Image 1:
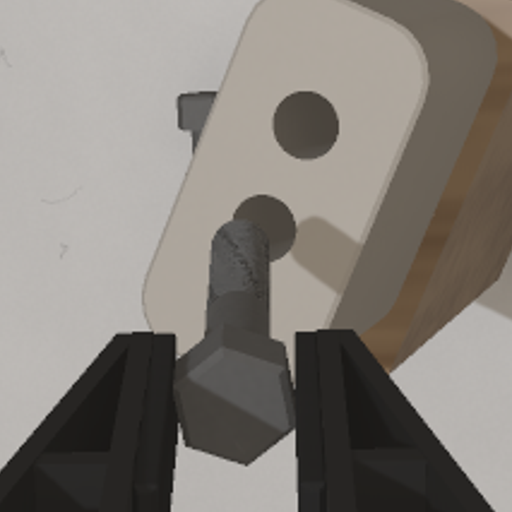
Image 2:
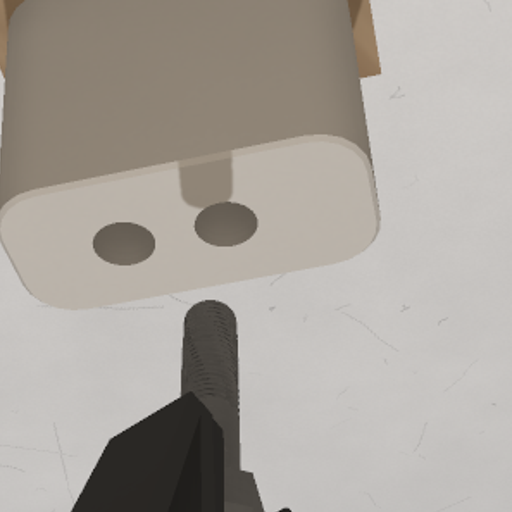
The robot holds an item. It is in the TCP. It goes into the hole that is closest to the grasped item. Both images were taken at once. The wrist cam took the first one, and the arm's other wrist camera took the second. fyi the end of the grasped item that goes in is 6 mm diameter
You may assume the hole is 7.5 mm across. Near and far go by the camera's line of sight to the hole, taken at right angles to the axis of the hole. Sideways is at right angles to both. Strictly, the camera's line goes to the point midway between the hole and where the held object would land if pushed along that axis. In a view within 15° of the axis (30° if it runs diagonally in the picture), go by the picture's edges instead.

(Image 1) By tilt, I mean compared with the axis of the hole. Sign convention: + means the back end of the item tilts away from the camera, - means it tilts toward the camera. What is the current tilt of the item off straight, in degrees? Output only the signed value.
-12
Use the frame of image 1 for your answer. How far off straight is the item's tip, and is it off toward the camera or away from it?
12°, away from the camera
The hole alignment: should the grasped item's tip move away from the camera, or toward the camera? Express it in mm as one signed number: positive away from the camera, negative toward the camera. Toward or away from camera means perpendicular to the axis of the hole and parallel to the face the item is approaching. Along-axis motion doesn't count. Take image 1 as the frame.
3.1
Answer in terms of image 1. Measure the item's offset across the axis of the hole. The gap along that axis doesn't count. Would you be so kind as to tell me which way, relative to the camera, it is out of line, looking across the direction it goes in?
Toward the camera
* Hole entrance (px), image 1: (263, 228)
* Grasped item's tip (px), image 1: (240, 246)
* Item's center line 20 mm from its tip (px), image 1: (237, 321)
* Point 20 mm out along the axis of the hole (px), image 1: (199, 259)
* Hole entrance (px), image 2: (226, 224)
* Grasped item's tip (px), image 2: (210, 322)
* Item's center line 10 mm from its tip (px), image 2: (210, 370)
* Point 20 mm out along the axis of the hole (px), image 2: (234, 358)
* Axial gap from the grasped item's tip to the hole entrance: 16.4 mm
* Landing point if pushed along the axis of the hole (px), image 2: (204, 213)
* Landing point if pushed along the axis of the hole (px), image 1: (290, 221)
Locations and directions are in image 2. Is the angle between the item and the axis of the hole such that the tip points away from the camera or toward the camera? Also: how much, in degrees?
Away, 21°
